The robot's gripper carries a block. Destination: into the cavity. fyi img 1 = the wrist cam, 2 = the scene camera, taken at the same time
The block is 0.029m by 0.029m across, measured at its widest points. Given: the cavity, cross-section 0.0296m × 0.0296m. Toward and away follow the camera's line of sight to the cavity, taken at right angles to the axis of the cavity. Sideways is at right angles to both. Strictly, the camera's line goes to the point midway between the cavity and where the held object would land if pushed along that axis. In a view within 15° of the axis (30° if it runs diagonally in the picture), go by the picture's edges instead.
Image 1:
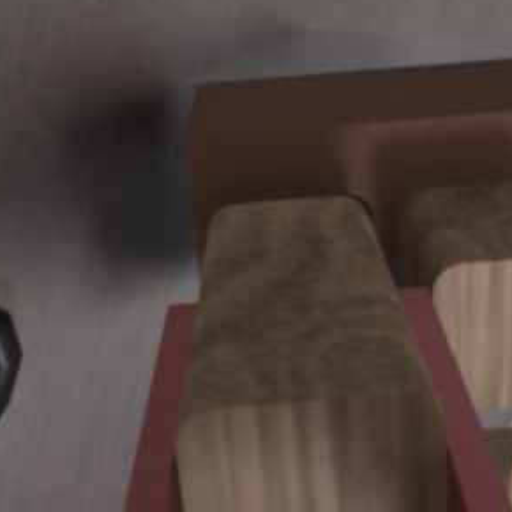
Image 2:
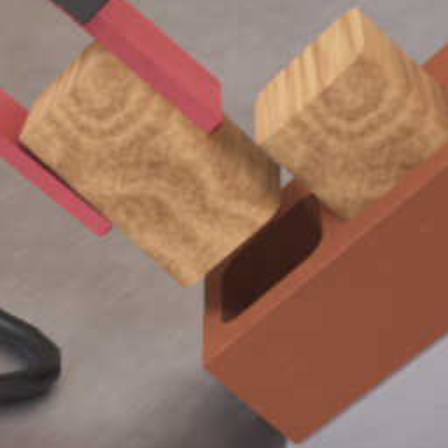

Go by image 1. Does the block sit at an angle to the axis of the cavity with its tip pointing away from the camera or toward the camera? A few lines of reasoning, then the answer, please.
If it were straight, the block would be seen about 33° from end-on
It's seen about 30° from end-on
Its rear end leans 33 - 30 = 3° toward the camera, so its tip points away from the camera
So: away
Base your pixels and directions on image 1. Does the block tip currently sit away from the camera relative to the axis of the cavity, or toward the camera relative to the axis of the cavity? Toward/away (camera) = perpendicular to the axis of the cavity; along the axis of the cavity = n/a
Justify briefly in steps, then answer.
Image 1: tip at (292,272), cavity at (301,264)
Image 2: tip at (231,226), cavity at (269,257)
Let g be the gap along the axis, d the offset away from image 1's camera, and s the offset to the right in image 1
s ≈ -1.9 mm
In image 1 it looks 1.3 mm out along the axis: 0.54 g + 0.84 d + 0.01 s = 1.3
In image 2 it looks 11.0 mm out along the axis: 0.94 g - 0.33 d - 0.11 s = 11.0
Solving: g = 9.8 mm, d = -4.7 mm
So: toward
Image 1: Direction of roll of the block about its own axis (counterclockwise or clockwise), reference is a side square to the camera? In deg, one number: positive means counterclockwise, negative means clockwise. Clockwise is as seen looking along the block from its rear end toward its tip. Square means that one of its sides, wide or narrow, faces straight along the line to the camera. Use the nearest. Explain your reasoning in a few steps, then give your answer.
Across its tip, its midline runs from (214,278) to (370,266)
Square to the camera, that would run from (214,280) to (370,264)
So it's rolled about 1° clockwise
So: -1
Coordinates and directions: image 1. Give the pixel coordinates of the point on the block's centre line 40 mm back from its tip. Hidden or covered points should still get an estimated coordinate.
(309,439)
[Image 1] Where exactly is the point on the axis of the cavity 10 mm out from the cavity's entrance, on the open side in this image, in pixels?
(304,293)
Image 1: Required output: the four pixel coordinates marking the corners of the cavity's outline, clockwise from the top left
(221,203), (372,192), (376,320), (235,330)
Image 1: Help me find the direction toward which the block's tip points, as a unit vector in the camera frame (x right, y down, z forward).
[-0.01, -0.24, 0.97]
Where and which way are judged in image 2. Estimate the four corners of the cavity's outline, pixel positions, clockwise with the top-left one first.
(221,268), (317,185), (324,244), (221,330)
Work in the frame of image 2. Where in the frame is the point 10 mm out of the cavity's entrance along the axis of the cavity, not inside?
(237,229)
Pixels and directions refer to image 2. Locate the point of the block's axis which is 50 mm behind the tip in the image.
(71,78)
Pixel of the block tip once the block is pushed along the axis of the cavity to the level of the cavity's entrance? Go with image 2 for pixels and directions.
(263,253)
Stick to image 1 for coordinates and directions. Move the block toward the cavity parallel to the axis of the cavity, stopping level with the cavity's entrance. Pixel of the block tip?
(289,244)
